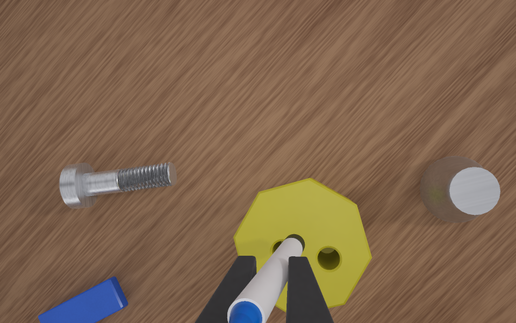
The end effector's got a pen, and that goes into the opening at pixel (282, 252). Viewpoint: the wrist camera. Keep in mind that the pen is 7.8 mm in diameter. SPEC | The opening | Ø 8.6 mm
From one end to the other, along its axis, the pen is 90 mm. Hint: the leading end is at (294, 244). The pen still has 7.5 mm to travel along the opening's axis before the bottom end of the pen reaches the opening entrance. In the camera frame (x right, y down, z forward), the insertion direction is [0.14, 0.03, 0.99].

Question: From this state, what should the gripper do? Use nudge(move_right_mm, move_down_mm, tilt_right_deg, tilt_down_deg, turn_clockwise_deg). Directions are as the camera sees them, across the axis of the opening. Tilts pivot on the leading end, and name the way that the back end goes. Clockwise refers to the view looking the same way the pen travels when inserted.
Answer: nudge(-5.1, 4.4, 4, -2, 0)
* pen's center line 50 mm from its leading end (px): (270, 280)
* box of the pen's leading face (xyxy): [287, 236, 302, 251]
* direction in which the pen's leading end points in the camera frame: [0.21, -0.01, 0.98]
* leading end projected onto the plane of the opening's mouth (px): (295, 241)
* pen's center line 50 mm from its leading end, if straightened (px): (284, 273)
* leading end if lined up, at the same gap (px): (281, 255)
